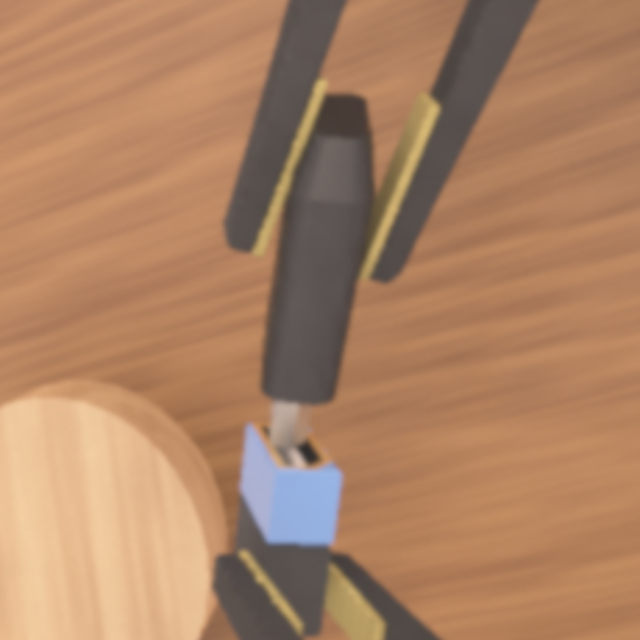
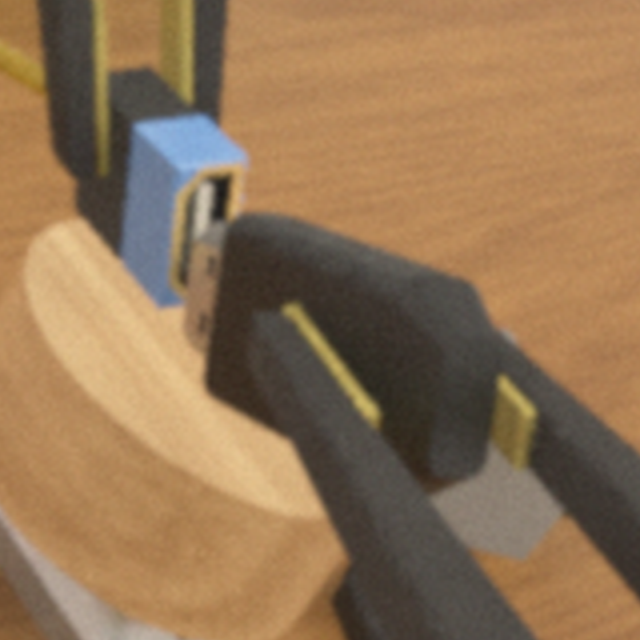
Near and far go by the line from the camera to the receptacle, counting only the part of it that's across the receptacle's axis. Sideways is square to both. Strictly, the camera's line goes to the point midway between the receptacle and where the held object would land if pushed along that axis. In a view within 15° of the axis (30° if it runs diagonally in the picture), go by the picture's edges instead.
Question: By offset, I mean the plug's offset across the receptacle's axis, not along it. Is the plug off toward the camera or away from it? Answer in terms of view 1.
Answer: away
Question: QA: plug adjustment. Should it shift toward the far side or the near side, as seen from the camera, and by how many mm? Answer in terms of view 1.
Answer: Near side, 5 mm
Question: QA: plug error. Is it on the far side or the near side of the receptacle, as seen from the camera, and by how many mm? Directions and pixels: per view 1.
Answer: Far side, 5 mm
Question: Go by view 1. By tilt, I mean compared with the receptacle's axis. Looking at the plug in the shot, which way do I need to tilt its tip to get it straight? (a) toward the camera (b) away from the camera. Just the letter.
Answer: a
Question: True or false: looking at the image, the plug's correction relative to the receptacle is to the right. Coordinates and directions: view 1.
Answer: True
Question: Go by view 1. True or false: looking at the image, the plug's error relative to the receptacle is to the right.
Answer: False
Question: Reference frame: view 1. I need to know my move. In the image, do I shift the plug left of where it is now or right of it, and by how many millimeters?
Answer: Right of it, 1 mm
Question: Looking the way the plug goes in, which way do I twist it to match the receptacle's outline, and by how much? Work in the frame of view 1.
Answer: Counterclockwise, 12.1°
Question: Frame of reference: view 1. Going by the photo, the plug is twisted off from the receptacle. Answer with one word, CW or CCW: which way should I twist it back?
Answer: CCW
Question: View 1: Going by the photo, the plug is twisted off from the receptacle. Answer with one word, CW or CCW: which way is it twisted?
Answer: CW
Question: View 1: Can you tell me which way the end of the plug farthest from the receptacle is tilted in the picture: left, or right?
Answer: Right
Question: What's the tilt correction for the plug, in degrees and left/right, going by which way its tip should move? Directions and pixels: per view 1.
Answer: 2.5° right
